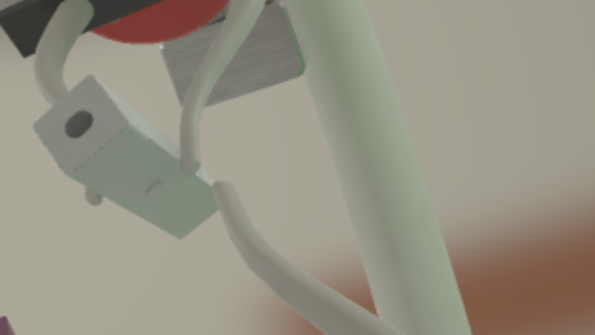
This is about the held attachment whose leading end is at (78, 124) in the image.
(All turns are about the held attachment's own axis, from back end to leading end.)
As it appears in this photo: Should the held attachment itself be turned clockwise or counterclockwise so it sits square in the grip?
clockwise
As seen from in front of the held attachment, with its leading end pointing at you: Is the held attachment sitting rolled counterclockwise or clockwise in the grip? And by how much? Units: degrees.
counterclockwise, 24°
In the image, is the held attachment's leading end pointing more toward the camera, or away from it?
toward
